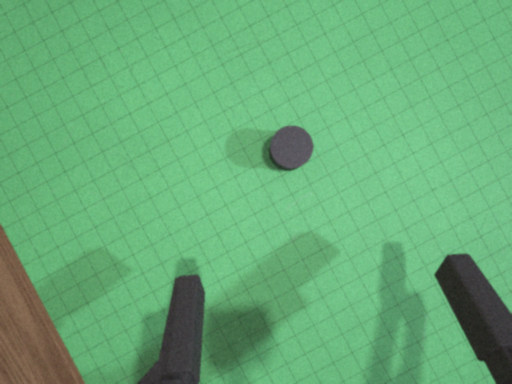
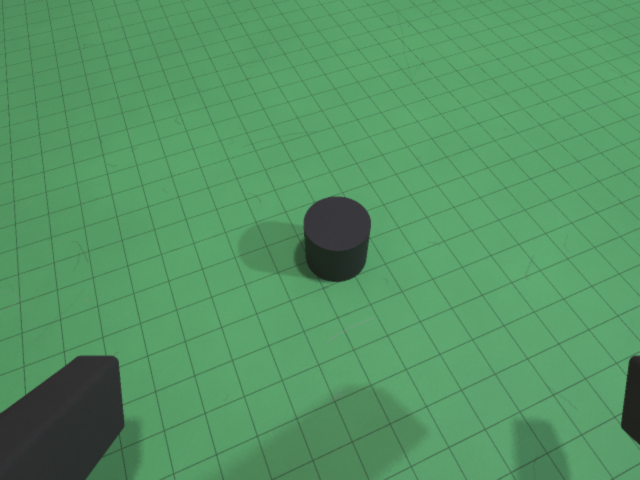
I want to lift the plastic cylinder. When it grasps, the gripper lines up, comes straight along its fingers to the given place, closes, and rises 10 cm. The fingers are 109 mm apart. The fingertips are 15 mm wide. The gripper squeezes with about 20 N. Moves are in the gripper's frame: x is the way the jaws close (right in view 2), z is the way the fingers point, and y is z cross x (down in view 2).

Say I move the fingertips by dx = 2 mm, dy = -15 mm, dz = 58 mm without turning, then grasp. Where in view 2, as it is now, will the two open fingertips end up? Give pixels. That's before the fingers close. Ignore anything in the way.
(198, 264) and (521, 263)

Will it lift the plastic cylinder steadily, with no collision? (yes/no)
no

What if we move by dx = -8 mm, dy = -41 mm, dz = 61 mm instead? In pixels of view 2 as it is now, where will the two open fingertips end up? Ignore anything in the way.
(168, 187) and (495, 185)
